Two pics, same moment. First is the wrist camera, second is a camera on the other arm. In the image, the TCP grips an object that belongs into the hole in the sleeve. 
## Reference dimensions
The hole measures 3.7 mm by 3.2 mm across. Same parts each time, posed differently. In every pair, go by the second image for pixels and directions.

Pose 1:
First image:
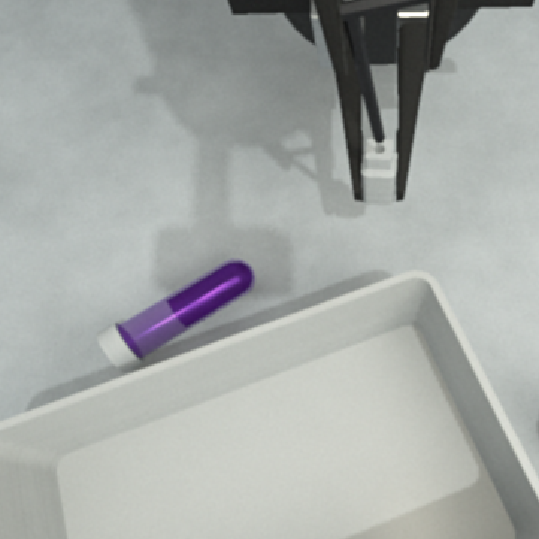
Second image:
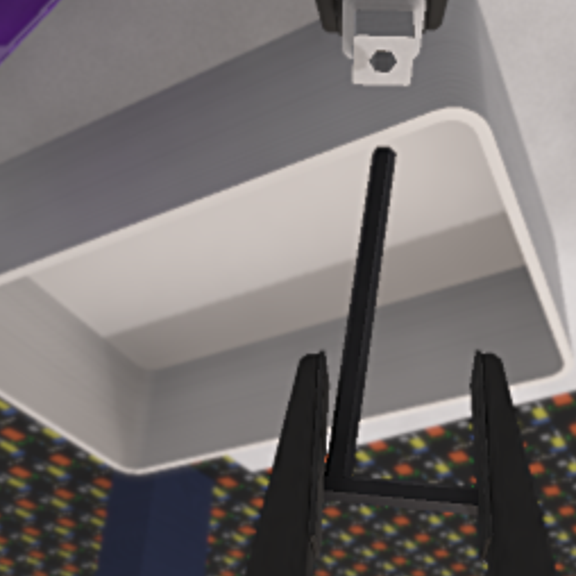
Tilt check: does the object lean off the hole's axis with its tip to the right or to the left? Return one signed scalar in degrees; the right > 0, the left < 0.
+8
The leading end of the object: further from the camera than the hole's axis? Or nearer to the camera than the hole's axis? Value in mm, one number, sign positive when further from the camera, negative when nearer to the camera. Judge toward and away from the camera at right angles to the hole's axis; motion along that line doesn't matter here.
+5
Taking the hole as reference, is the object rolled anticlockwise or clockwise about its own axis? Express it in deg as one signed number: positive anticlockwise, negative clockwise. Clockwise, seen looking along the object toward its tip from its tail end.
+9
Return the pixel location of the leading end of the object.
(384, 152)
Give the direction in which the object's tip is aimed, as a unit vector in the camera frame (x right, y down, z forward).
[0.13, -0.95, 0.29]
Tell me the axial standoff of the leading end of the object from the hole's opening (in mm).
11

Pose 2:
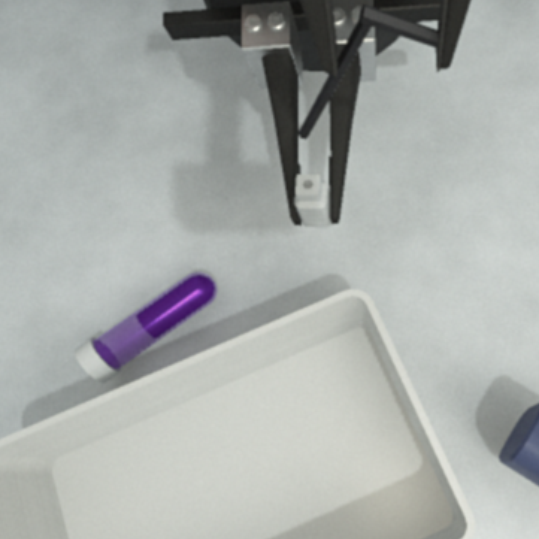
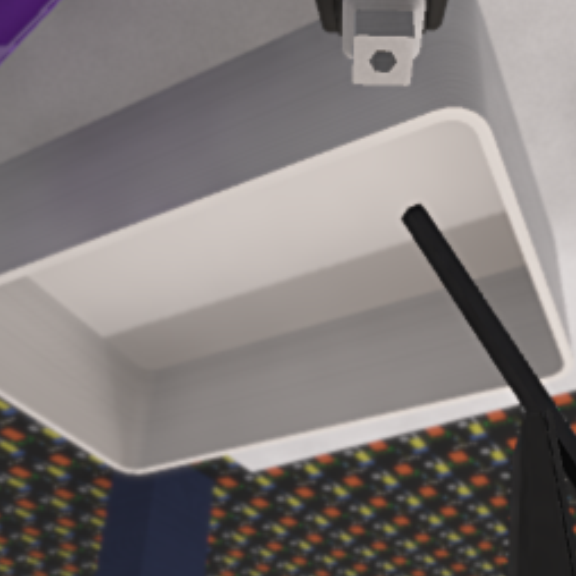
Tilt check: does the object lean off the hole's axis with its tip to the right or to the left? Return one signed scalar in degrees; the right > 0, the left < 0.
-26
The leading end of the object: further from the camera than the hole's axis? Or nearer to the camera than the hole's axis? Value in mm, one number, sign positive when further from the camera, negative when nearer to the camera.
-1
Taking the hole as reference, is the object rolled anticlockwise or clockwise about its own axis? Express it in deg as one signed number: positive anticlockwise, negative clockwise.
+3
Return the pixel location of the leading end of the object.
(412, 212)
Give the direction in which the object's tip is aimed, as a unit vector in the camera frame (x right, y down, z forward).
[-0.44, -0.82, 0.36]
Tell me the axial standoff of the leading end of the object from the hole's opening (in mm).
26

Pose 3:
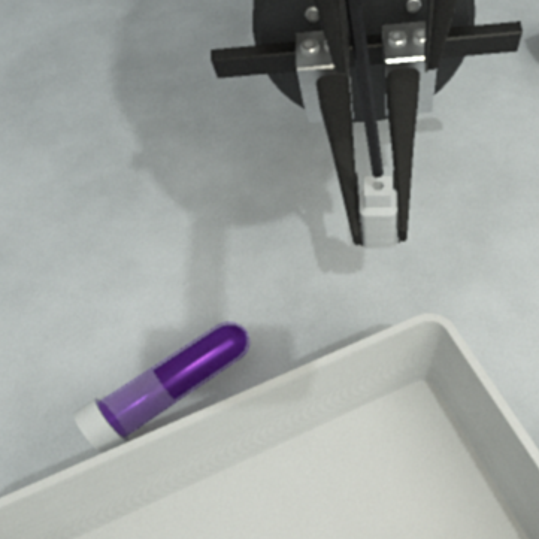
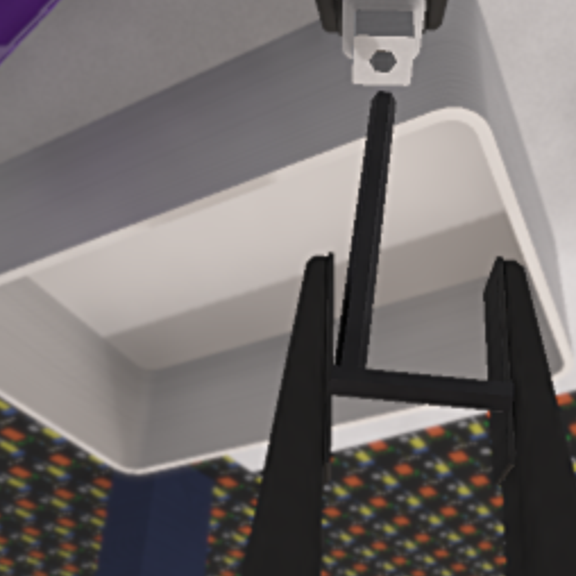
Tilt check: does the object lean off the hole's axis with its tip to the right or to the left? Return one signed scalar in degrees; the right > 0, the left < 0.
+5
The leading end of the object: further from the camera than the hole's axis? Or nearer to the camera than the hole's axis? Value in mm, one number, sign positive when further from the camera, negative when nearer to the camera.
+1
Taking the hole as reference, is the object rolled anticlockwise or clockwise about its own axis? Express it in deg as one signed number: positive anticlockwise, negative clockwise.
0
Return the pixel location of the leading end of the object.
(383, 100)
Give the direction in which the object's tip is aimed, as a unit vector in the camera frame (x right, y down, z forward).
[0.10, -0.84, 0.53]
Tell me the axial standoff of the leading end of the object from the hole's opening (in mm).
5

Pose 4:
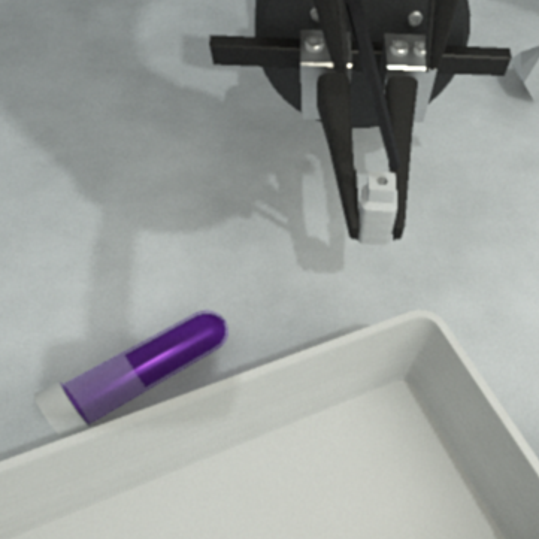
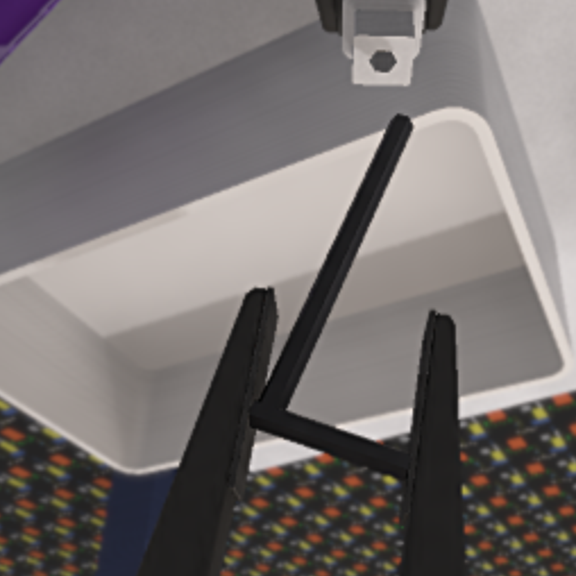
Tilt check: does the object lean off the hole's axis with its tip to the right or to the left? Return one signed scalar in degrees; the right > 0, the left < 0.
+20
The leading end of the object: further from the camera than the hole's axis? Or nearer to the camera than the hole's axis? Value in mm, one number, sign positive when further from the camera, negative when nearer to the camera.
+3
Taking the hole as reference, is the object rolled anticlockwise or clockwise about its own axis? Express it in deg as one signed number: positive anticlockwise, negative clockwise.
0
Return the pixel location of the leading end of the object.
(402, 122)
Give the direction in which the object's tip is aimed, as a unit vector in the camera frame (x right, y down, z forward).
[0.34, -0.85, 0.39]
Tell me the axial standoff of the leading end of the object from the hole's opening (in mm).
8
